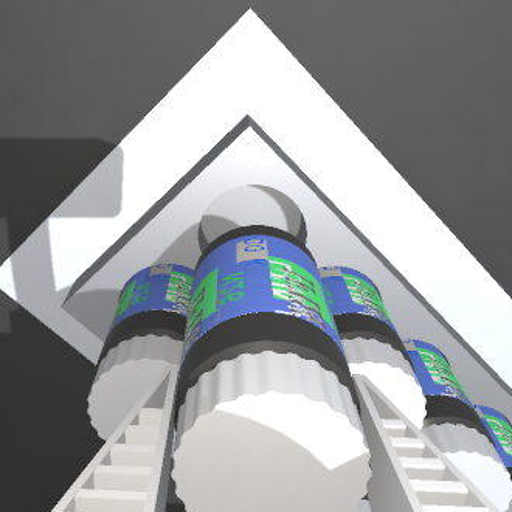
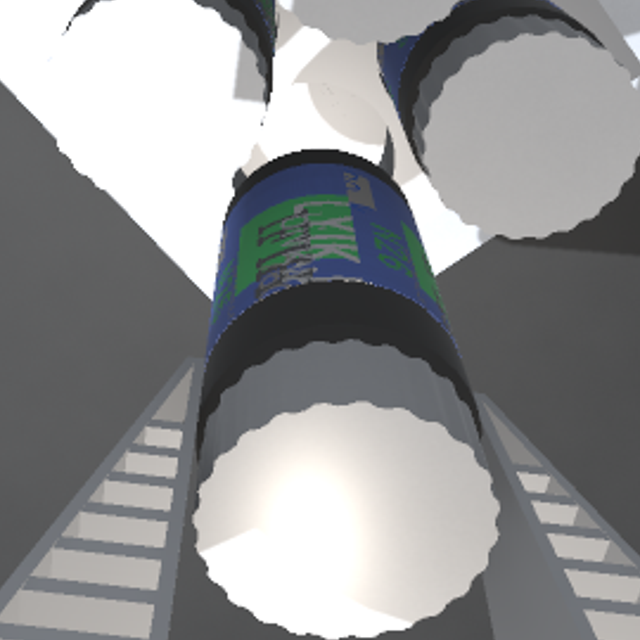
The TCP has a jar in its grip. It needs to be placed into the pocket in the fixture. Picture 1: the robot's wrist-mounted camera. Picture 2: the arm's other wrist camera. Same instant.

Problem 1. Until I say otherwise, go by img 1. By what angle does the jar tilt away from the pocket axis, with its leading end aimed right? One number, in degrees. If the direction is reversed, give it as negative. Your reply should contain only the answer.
0
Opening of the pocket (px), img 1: (252, 236)
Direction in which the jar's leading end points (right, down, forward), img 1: [0.02, -0.37, 0.93]
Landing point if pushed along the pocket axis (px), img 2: (312, 164)
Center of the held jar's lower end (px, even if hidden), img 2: (317, 233)
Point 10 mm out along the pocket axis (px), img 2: (312, 179)

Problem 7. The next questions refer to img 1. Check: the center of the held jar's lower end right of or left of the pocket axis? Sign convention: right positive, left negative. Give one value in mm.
-0.2
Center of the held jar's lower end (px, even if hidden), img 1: (255, 280)
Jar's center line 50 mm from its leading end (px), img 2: (333, 391)
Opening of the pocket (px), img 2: (311, 162)
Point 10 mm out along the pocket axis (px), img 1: (253, 248)

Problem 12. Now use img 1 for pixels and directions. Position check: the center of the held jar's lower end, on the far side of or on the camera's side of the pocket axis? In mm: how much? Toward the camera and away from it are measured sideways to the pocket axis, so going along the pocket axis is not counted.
Camera's side, 0.5 mm

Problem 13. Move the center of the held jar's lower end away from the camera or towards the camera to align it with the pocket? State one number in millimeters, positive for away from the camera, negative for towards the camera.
0.5
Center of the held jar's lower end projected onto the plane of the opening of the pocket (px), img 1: (251, 235)
